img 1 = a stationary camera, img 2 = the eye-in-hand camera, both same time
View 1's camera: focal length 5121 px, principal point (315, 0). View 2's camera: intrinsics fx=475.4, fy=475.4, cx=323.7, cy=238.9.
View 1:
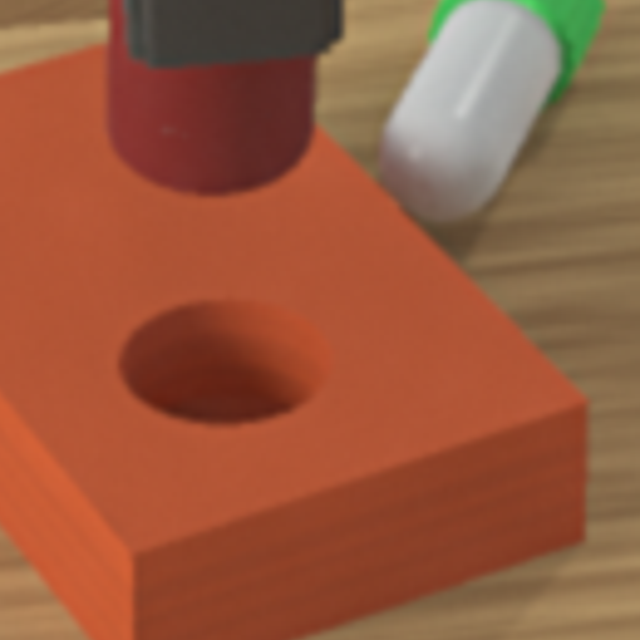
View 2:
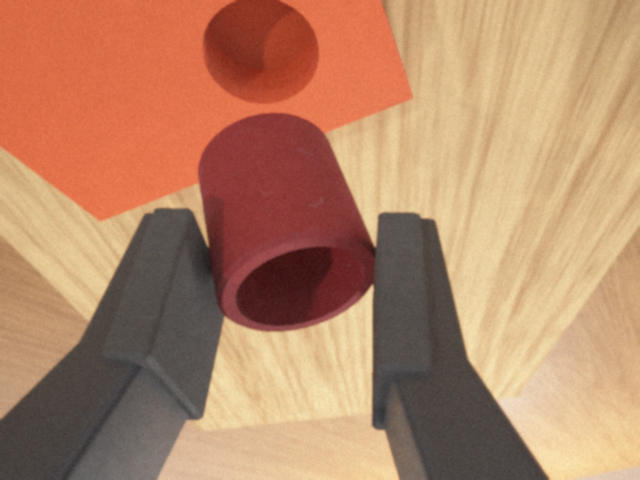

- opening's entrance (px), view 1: (225, 361)
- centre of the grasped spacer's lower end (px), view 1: (210, 122)
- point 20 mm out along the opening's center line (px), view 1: (223, 213)
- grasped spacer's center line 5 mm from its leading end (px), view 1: (211, 89)
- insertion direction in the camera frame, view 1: [0.00, 0.85, 0.53]
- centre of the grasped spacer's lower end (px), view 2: (267, 170)
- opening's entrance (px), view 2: (261, 55)
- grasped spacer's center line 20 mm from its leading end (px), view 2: (294, 264)
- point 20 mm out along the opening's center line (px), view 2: (261, 116)
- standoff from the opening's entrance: 32.5 mm
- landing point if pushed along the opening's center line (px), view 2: (266, 60)
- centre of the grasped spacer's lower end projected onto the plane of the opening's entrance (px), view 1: (214, 366)
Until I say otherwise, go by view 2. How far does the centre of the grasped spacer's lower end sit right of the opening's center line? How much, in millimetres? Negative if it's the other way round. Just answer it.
1.0
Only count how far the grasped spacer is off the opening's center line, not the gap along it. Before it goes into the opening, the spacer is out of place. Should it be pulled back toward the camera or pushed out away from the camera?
Pulled back
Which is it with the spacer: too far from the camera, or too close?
Too far from the camera, 1.2 mm.
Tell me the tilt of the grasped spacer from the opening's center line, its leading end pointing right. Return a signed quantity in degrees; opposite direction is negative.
-10
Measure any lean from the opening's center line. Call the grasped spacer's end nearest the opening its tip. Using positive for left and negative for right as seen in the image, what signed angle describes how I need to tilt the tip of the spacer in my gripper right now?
-10°
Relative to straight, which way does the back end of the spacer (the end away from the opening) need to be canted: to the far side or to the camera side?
Far side
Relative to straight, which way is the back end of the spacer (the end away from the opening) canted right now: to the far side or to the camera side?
Camera side
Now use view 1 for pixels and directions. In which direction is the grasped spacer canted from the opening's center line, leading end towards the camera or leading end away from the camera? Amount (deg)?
away, 11 degrees
